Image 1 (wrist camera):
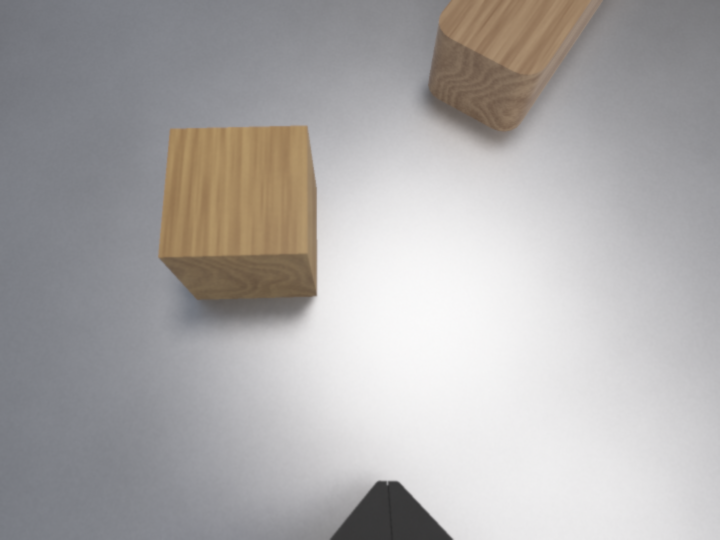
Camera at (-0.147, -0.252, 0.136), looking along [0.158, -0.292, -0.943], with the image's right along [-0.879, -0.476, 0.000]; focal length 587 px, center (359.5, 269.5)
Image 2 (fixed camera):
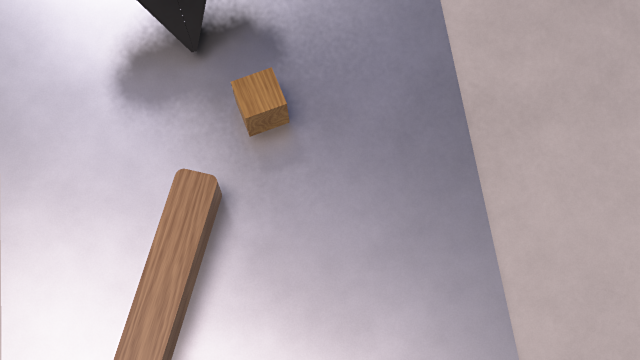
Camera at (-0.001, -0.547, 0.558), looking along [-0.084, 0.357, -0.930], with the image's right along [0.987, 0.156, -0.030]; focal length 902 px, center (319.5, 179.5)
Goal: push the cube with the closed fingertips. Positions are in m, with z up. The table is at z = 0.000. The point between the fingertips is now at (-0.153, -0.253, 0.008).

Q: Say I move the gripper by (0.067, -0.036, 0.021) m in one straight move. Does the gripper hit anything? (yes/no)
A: yes

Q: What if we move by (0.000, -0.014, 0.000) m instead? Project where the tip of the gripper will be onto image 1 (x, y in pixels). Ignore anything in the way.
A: (417, 427)
